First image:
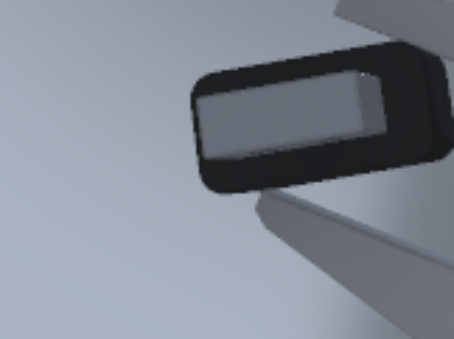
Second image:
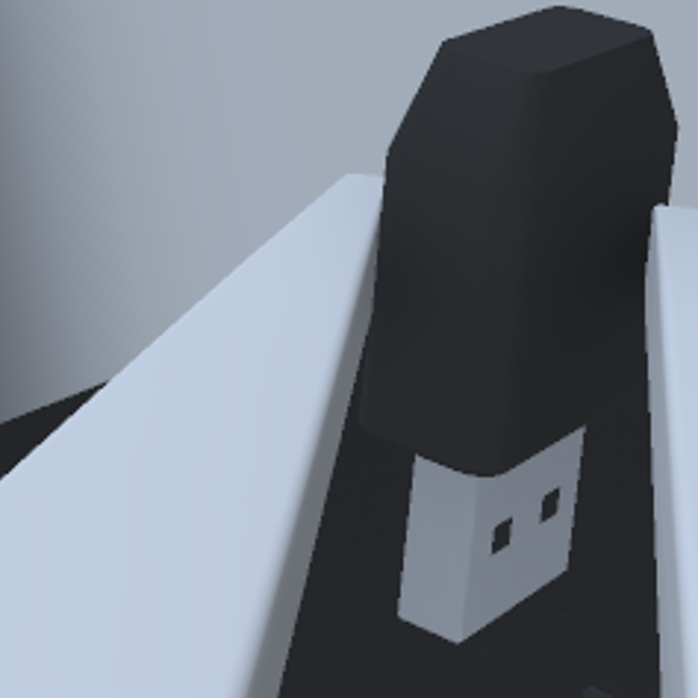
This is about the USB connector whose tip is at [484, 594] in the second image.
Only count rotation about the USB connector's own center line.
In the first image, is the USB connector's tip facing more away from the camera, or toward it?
toward

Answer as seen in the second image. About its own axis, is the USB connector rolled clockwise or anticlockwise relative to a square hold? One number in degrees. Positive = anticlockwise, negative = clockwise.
-30.8
